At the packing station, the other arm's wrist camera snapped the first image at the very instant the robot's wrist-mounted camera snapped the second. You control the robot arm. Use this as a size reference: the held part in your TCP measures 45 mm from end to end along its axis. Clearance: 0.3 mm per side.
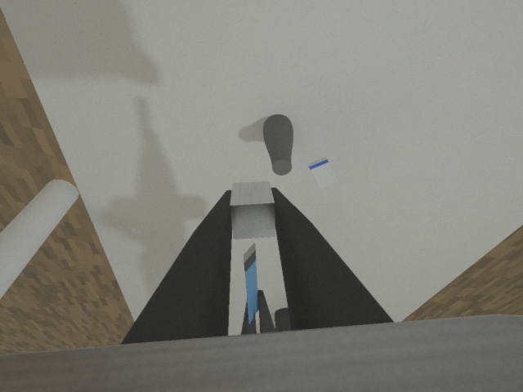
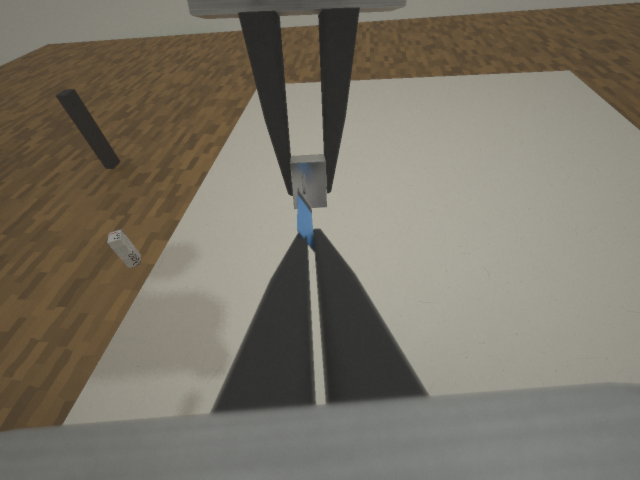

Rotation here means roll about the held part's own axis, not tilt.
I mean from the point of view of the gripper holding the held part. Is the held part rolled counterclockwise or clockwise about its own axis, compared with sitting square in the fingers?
counterclockwise

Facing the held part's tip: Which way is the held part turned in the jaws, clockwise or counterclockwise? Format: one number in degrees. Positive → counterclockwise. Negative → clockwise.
-31
